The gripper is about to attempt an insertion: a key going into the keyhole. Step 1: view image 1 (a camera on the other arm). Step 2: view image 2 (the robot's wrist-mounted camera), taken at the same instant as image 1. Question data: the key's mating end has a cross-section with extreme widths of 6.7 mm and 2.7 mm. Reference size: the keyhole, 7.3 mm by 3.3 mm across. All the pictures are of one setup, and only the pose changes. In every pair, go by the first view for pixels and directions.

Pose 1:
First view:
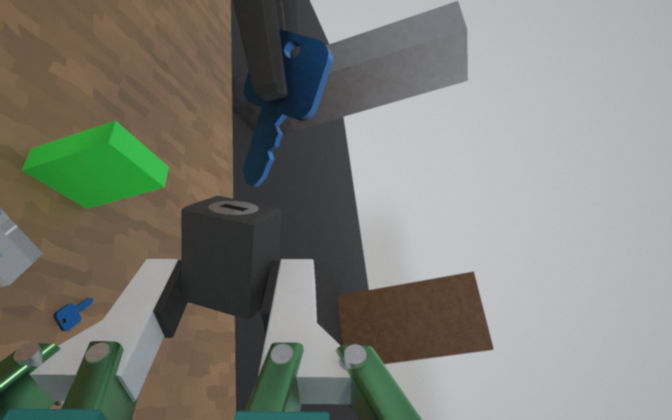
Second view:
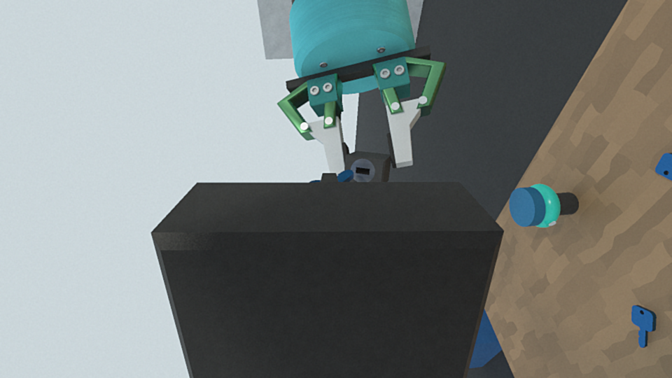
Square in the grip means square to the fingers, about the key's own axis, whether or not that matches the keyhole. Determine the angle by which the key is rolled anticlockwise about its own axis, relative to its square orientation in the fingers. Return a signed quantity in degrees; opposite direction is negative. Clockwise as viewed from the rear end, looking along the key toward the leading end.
0
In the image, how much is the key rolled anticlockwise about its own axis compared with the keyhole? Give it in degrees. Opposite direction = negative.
0
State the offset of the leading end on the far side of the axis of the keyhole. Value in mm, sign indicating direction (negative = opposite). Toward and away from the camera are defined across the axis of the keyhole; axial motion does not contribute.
-2
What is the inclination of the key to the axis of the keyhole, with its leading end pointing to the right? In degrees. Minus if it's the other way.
-15
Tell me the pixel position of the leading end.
x=252, y=185

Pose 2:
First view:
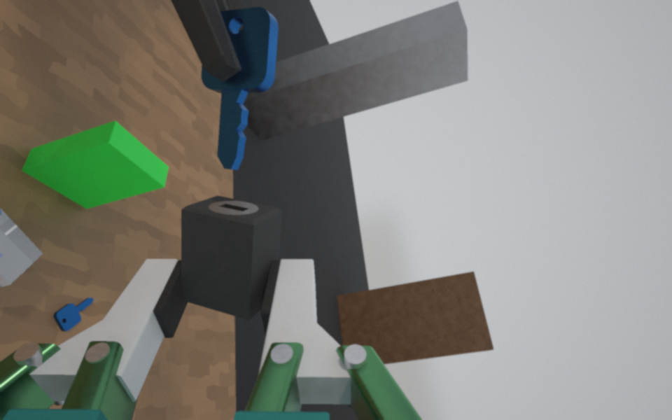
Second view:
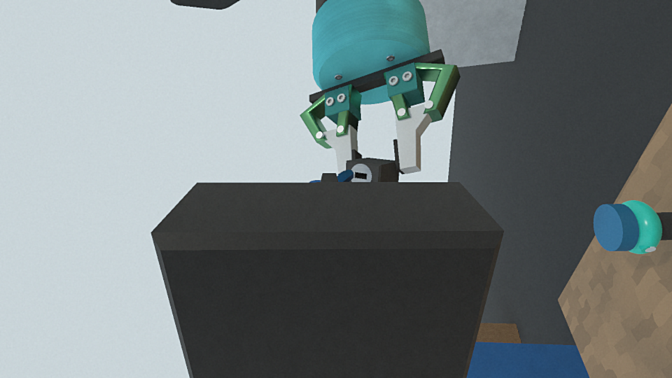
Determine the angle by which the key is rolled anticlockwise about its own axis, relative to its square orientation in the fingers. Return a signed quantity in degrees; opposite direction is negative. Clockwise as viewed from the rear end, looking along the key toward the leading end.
0
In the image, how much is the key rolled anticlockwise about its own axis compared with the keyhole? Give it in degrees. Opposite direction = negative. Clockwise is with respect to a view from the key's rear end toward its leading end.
-4
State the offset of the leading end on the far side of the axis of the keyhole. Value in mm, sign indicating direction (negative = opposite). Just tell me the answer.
-3
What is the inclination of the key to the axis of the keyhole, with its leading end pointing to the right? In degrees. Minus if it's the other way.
-2
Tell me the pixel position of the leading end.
x=230, y=169

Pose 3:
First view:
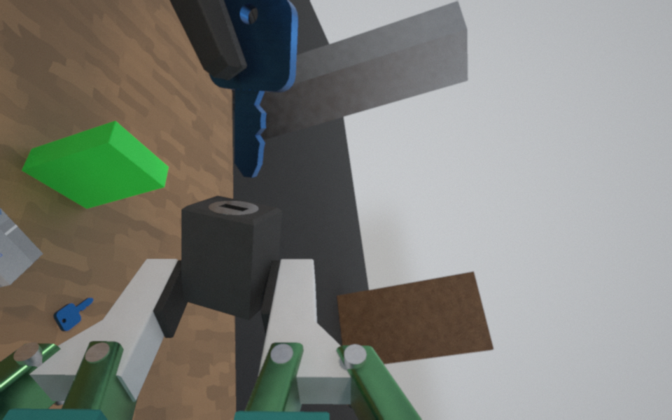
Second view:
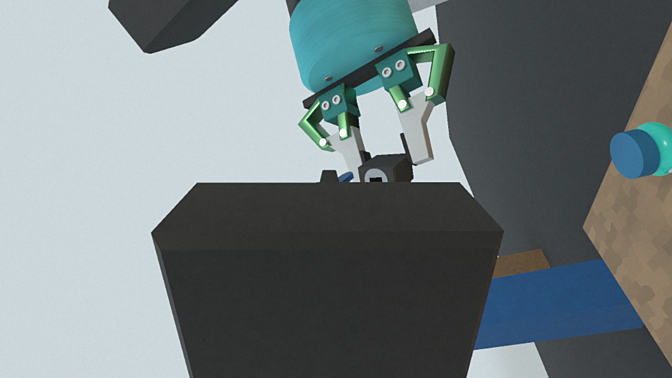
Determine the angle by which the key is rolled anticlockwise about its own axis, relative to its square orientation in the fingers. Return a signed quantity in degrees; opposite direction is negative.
17
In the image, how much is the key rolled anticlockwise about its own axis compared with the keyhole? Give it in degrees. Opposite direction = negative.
5
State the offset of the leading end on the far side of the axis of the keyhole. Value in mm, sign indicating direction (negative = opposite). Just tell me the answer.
-10
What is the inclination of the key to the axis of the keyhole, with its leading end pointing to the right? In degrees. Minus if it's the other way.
2
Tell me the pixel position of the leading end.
x=250, y=176

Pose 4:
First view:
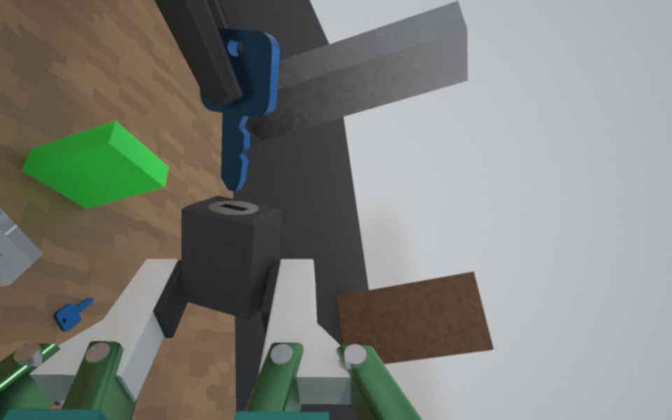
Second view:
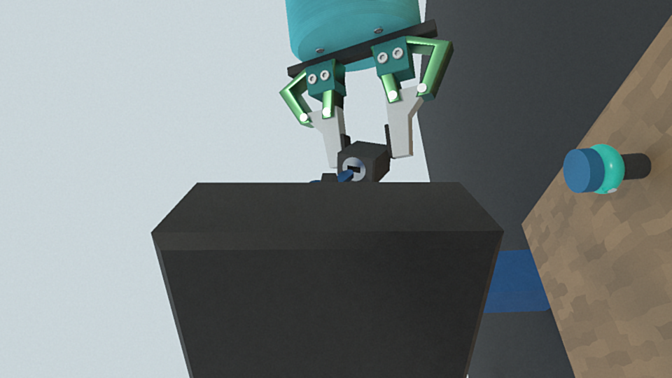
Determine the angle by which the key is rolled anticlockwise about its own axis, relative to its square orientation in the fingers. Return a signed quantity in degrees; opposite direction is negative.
0
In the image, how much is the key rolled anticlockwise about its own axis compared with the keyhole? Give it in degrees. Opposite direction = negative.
0
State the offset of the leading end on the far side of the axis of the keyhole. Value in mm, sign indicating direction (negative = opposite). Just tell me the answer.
0
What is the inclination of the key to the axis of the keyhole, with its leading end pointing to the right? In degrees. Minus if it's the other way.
0
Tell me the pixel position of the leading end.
x=234, y=190
